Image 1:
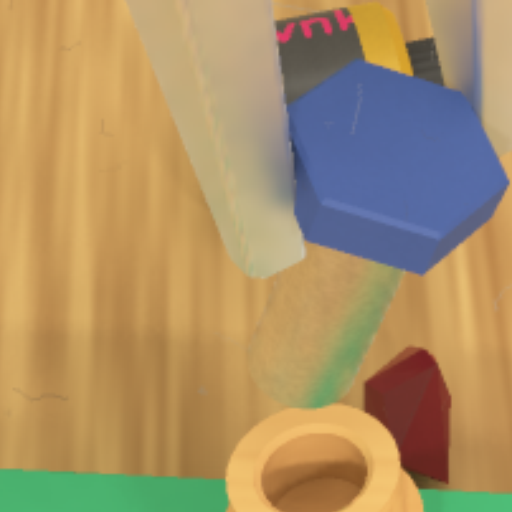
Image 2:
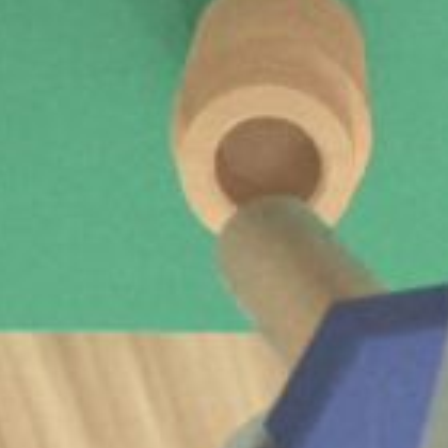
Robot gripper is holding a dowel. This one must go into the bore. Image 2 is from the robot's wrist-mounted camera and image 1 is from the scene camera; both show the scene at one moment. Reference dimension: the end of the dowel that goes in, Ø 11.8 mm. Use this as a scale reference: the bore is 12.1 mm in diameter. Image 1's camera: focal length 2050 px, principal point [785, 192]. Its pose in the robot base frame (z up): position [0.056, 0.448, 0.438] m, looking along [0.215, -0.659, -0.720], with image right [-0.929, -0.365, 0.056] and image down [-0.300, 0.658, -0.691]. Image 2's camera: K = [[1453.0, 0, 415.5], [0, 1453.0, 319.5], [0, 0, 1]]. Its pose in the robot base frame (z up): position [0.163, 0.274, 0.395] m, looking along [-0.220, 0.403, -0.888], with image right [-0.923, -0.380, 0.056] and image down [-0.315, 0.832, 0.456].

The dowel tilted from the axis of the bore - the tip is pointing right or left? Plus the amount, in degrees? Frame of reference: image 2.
21 degrees left
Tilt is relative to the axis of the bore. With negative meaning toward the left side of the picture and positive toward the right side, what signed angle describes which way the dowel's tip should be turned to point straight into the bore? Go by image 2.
+21°
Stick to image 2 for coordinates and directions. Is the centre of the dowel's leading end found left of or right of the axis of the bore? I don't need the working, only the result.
right
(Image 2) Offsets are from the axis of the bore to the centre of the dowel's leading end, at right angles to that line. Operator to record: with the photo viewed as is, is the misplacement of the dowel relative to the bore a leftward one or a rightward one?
Rightward
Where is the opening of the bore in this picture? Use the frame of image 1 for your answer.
[313, 470]
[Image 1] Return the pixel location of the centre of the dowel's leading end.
[301, 363]
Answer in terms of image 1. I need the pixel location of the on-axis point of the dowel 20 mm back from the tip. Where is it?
[350, 252]
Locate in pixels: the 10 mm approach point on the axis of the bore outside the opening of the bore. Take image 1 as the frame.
[303, 417]
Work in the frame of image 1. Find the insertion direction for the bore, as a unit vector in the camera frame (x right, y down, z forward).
[-0.06, 0.69, 0.72]
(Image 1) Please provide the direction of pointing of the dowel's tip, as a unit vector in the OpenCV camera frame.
[-0.41, 0.62, 0.67]
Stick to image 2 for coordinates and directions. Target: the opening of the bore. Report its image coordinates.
[267, 169]
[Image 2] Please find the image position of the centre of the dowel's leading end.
[270, 250]
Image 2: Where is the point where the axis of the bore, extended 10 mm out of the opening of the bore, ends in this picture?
[264, 204]
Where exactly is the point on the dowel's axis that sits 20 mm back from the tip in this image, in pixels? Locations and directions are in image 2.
[344, 338]
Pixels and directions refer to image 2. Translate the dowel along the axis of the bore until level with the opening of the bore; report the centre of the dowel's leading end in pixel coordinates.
[276, 174]
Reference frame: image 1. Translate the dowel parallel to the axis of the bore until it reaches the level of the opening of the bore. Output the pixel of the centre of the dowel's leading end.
[321, 475]
